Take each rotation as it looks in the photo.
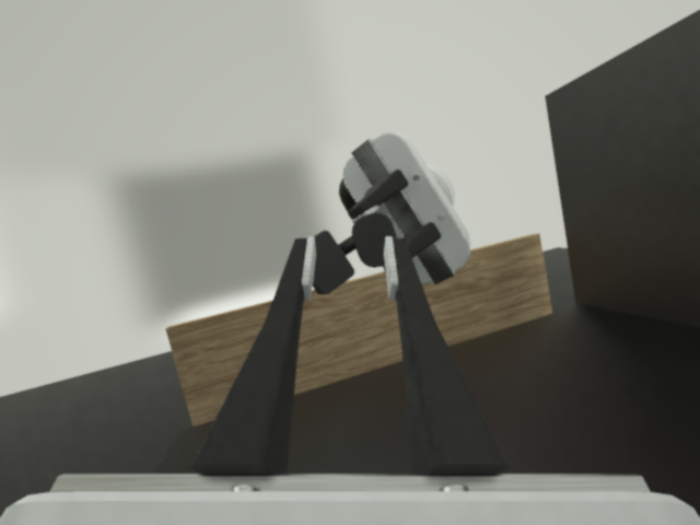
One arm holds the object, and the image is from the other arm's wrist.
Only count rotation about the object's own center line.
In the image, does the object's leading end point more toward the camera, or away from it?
Toward
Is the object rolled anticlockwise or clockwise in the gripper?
Clockwise
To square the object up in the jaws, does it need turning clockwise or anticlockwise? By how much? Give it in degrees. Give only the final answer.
15° anticlockwise
